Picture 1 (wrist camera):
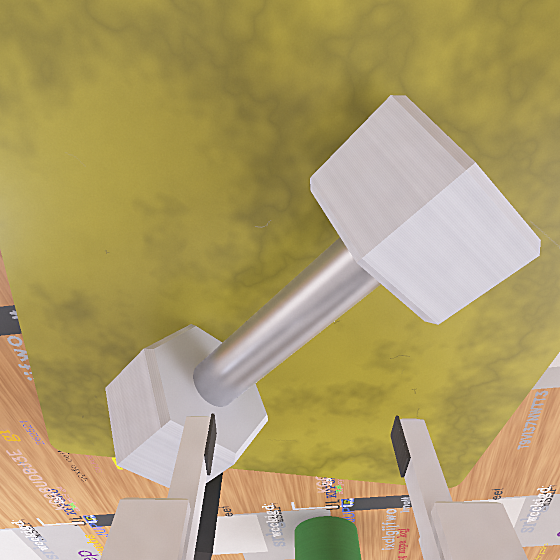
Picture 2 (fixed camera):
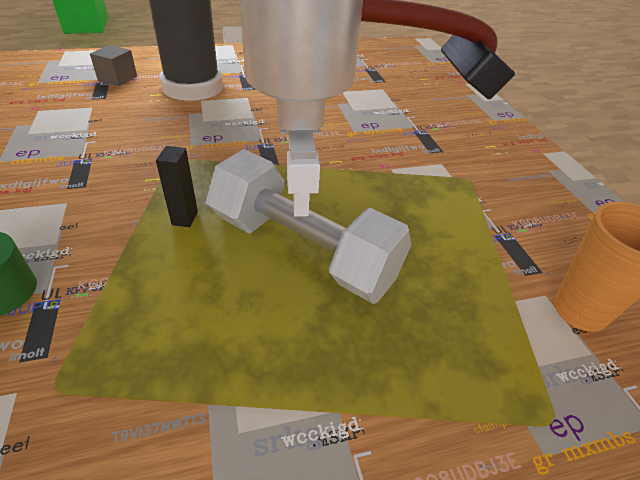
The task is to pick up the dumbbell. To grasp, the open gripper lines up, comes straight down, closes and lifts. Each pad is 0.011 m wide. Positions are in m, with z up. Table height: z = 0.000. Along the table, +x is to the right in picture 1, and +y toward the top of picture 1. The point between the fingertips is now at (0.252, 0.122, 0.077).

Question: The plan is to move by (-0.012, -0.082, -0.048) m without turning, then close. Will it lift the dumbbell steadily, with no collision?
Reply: No
